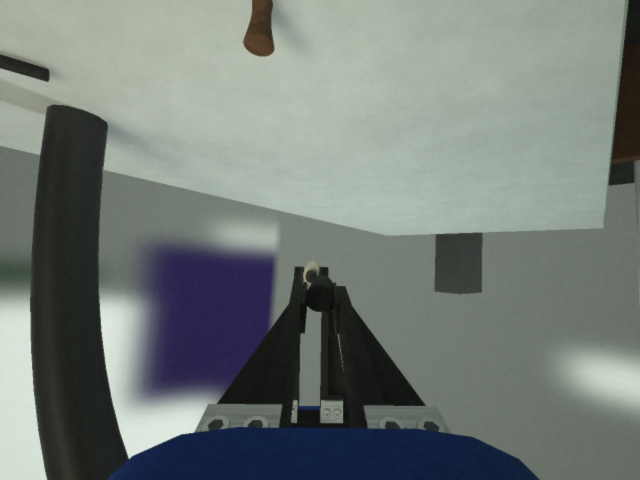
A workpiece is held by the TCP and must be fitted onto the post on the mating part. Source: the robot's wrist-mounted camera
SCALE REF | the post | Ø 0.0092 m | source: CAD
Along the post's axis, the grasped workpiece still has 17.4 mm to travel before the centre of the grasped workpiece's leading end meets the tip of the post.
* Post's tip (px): x=310, y=279
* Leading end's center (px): x=322, y=285
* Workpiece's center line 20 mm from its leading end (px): x=320, y=290
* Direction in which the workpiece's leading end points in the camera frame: [0.05, 0.00, 1.00]
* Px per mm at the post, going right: 1.4
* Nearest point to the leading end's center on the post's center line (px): x=310, y=283
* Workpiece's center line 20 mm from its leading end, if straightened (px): x=322, y=290
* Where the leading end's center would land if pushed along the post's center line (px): x=321, y=281

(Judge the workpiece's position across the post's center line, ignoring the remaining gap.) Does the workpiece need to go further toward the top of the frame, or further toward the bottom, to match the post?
Further toward the top

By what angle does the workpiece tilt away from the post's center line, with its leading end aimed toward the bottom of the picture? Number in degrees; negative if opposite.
0
